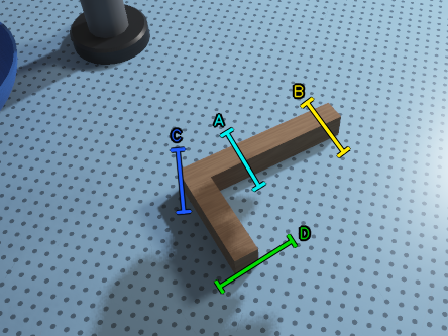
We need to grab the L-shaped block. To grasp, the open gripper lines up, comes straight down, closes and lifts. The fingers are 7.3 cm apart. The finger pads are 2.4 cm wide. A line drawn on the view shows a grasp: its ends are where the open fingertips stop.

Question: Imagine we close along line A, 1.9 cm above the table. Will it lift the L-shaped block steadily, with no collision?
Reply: Yes.
